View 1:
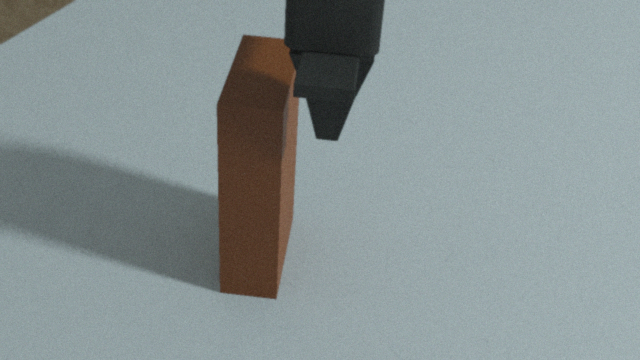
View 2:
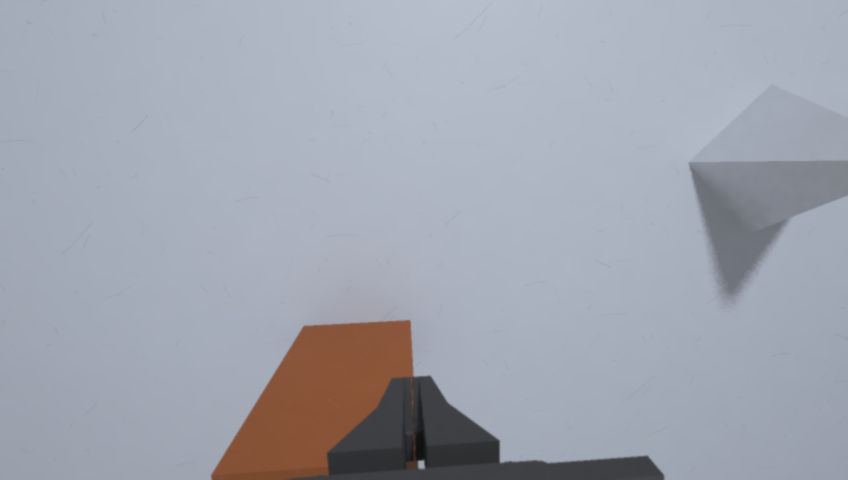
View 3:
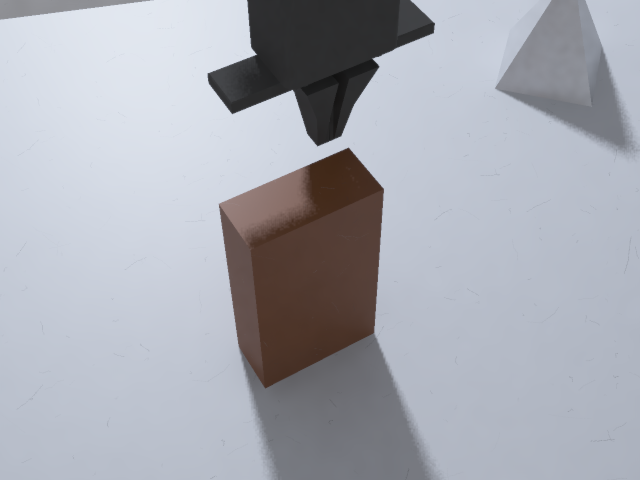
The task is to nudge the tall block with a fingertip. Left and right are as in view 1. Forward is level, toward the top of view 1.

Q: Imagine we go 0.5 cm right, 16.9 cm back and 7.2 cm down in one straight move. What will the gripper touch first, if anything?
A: Nothing
